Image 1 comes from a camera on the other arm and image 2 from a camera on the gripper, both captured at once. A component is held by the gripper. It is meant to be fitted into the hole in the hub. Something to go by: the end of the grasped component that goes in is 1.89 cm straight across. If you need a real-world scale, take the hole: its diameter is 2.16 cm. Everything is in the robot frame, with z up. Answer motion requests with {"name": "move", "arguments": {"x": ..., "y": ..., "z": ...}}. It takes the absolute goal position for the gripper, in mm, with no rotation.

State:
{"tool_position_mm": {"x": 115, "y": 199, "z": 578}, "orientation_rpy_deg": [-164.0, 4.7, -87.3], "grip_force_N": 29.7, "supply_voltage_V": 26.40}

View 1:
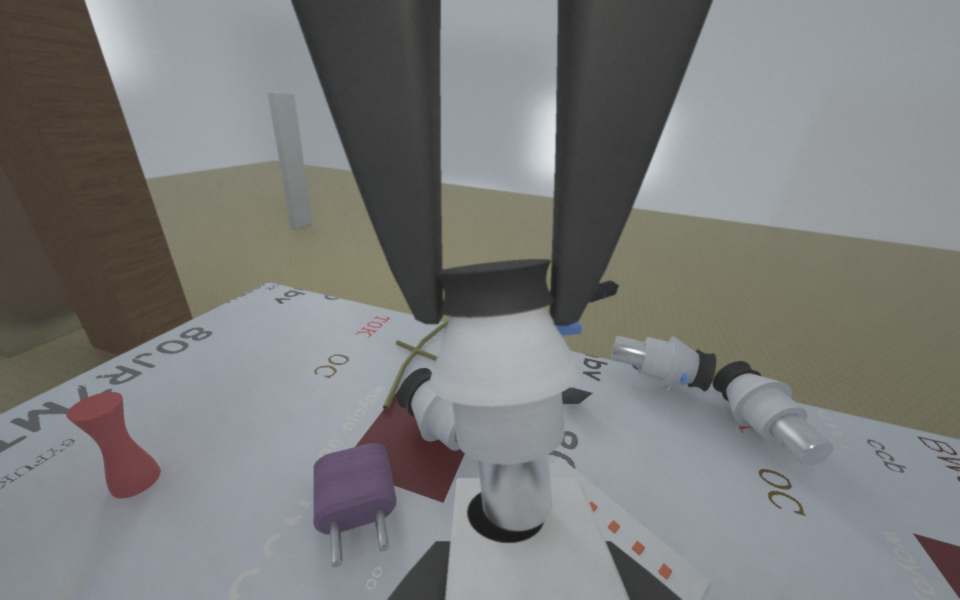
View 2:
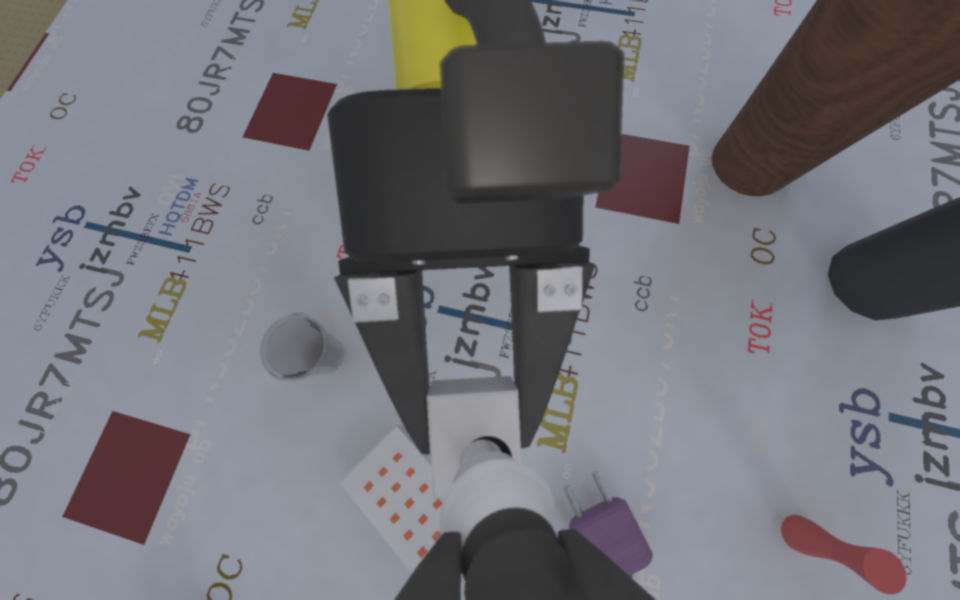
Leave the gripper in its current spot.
{"name": "move", "arguments": {"x": 115, "y": 199, "z": 578}}
